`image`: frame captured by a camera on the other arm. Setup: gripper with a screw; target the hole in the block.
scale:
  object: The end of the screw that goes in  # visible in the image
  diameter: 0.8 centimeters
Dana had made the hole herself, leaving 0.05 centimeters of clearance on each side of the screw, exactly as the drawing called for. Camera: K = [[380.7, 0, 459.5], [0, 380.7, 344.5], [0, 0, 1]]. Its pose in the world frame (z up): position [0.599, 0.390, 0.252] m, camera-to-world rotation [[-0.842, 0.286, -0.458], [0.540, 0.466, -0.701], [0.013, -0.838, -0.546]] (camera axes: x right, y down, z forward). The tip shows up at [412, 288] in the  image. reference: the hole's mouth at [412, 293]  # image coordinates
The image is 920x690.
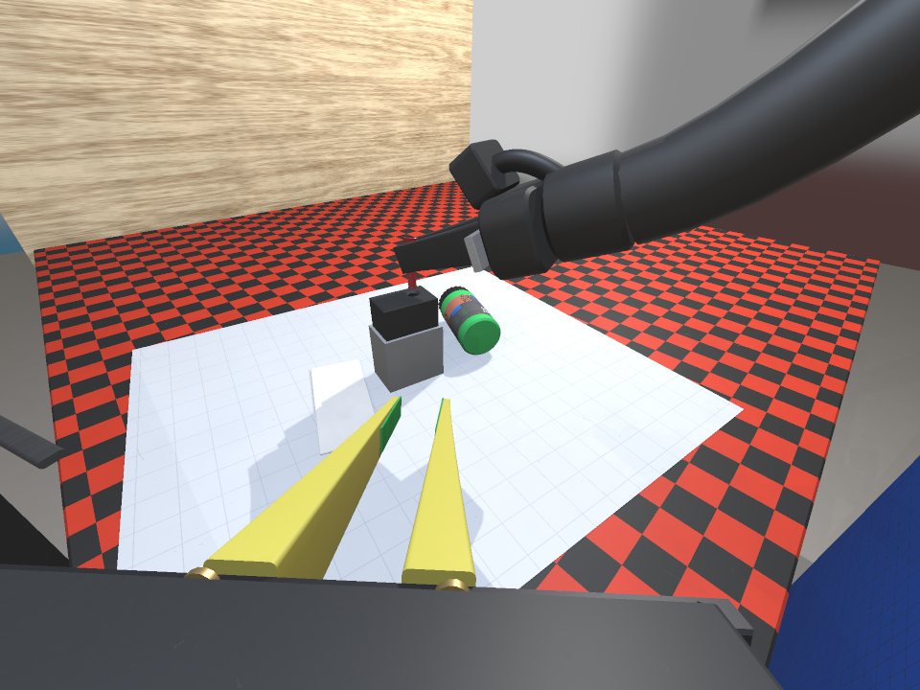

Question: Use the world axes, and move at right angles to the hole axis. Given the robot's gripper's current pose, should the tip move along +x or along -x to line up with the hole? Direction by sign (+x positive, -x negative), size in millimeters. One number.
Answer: -0.1
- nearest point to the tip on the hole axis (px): [412, 288]

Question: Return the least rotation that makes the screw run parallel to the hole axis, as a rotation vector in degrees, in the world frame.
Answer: [-13, 8, 0]
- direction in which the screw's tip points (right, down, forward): [0.00, 0.95, 0.31]
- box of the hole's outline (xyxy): [407, 291, 417, 295]
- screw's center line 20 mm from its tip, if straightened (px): [411, 266]

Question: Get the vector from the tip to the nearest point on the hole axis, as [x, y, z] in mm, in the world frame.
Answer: [-0.1, 0.2, 0.0]
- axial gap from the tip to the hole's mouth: 4.9 mm
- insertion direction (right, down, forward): [-0.01, 0.84, 0.55]

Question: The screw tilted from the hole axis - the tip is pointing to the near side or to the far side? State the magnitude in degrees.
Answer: 15° to the near side

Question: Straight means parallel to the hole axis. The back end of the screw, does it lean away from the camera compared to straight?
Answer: Yes
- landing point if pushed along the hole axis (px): [412, 293]
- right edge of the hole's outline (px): [418, 293]
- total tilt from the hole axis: 15°
